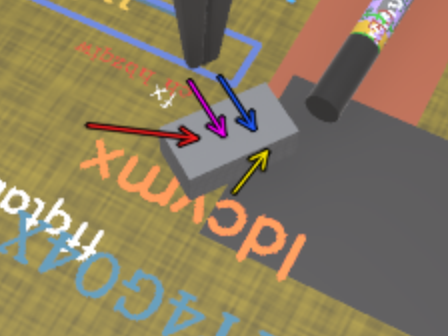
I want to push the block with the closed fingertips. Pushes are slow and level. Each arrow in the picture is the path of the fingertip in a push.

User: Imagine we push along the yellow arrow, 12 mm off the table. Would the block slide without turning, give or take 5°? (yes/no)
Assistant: no
